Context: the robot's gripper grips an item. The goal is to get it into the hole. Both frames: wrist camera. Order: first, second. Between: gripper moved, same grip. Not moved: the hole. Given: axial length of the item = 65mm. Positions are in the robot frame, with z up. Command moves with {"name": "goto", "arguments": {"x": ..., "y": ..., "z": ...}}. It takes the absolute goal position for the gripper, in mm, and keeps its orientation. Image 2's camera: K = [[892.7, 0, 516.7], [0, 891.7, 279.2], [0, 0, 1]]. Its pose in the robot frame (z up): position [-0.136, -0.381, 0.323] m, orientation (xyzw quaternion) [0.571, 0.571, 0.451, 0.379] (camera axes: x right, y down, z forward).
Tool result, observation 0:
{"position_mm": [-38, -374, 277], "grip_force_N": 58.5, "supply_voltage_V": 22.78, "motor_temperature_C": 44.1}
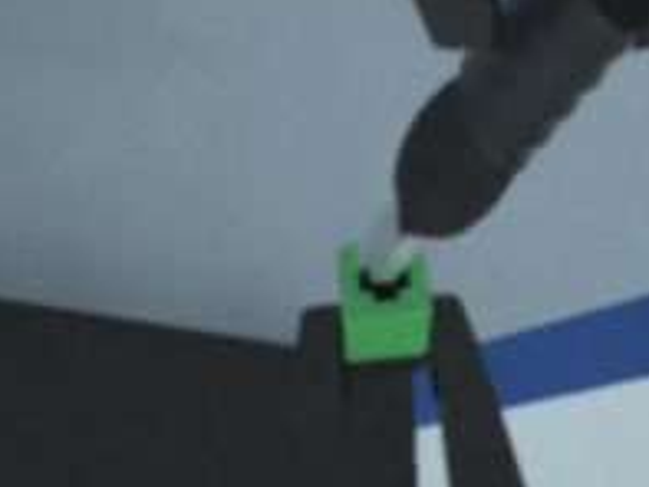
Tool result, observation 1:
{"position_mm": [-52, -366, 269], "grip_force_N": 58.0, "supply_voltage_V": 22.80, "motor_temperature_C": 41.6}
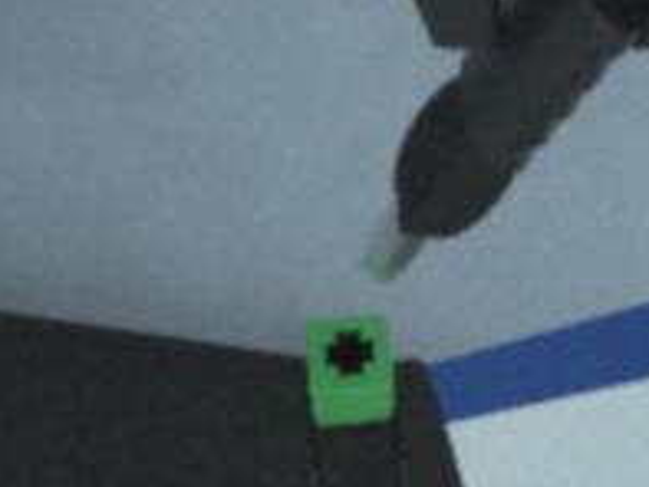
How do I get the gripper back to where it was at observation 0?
{"name": "goto", "arguments": {"x": -38, "y": -374, "z": 277}}
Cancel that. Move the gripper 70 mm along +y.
{"name": "goto", "arguments": {"x": -52, "y": -296, "z": 269}}
